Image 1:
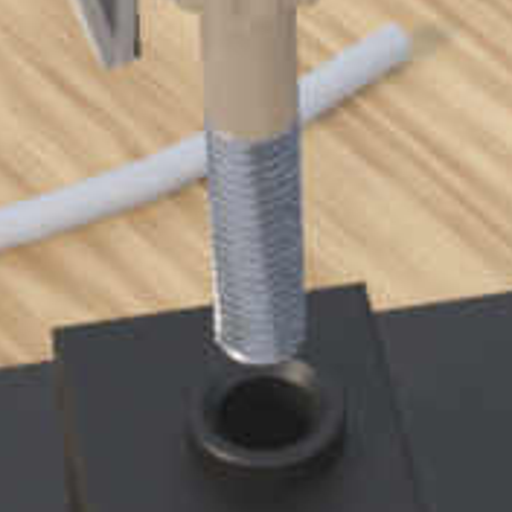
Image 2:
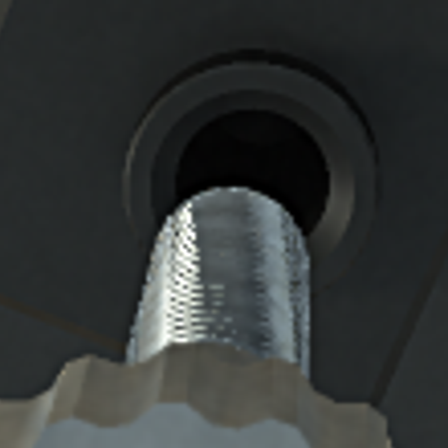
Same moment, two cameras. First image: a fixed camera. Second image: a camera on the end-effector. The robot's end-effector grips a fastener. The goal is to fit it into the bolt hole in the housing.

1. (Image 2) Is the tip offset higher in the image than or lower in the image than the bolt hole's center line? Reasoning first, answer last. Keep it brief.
Tip at (231, 259), bolt hole at (252, 190)
Gap along the axis ≈ 16.1 mm
Pushed straight in, it lands at (237, 209)
Its miss has a component of 18.9 px down in the image
Scale that way ≈ 11.64 px/mm
Offset = 18.9 / 11.64 = 1.6 mm
Answer: lower
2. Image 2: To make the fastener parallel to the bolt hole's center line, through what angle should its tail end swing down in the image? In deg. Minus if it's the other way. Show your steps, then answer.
Tip at (231, 259)
30 mm back along its center line: (215, 378)
If it were straight, that would be at (215, 378)
The difference has a component of 0.0 px up in the image
At about 14.73 px/mm, that's 0.0 / 14.73 = 0.0 mm
Its tail end leans asin(0.0 / 30) = 0° that way
Answer: 0
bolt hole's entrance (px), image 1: (265, 402)
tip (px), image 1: (261, 333)
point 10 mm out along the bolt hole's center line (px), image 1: (263, 352)
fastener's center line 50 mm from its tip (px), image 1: (249, 54)
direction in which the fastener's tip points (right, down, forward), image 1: [-0.02, 0.70, 0.71]
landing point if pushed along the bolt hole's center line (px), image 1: (264, 414)
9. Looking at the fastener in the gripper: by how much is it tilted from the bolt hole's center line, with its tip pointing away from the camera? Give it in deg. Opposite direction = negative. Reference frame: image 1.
0
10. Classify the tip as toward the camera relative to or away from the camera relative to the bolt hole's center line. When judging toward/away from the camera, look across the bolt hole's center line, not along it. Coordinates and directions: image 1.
toward
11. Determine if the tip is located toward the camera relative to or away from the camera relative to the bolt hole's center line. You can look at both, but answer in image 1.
toward
